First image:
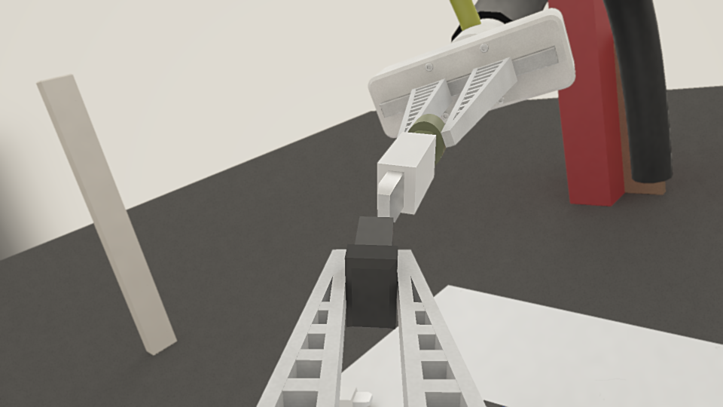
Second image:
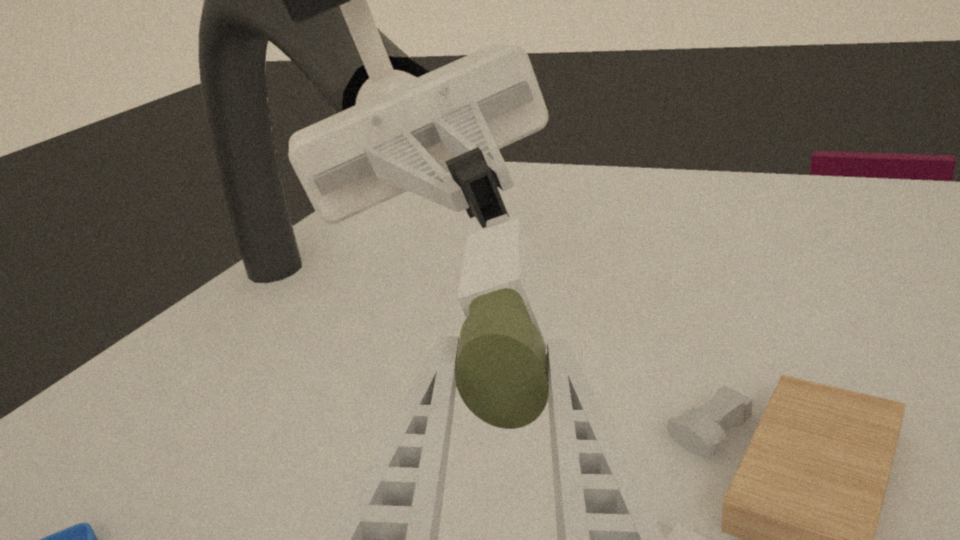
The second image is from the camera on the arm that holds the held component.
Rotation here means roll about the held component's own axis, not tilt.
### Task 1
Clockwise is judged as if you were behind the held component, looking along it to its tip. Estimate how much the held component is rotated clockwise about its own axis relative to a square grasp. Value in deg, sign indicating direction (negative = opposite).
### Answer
-22
